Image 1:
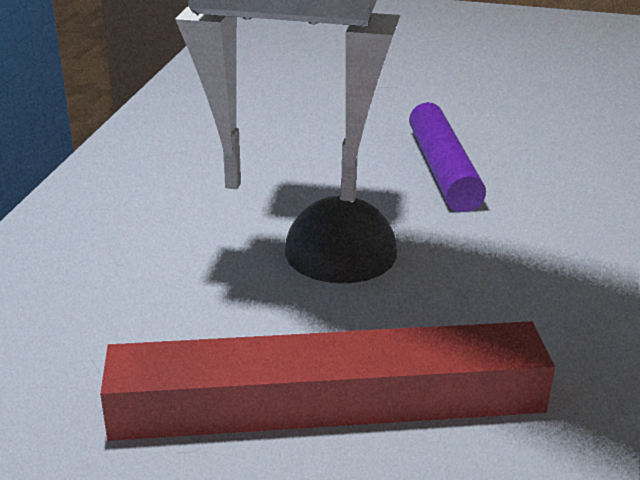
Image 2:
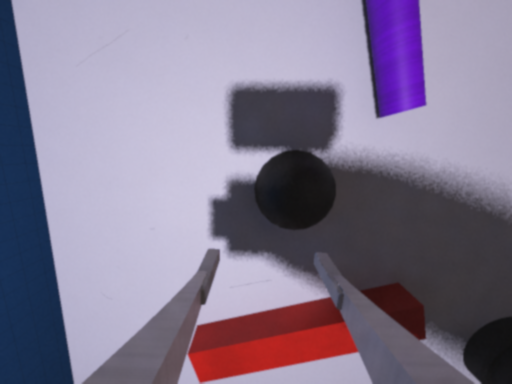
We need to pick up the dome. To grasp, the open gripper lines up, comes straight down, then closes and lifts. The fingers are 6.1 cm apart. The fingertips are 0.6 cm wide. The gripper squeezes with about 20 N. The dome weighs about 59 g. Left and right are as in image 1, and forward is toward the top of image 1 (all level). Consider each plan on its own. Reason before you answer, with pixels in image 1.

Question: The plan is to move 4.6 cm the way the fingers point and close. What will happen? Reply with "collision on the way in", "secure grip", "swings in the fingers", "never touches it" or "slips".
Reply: Open fingertips: [242, 252] and [339, 263]
Their height above the table: 1.3 cm
Way in: a finger hits the dome at [342, 248].
Answer: collision on the way in

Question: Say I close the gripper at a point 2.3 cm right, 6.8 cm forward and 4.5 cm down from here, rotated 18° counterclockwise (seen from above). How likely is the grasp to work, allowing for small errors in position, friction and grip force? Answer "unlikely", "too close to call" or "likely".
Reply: Open fingertips: [282, 203] and [372, 199]
Their height above the table: 1.4 cm
Way in: clear.
Between the pads: nothing. They close 0.6 cm to the side of it.
Answer: unlikely

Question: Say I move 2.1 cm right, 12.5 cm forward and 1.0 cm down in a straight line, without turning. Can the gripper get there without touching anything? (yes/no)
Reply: Path of the gripper's tip: [290, 191] to [324, 118]
Height above the table: 5.9 cm to 4.9 cm
Nothing is in the way.
Answer: yes
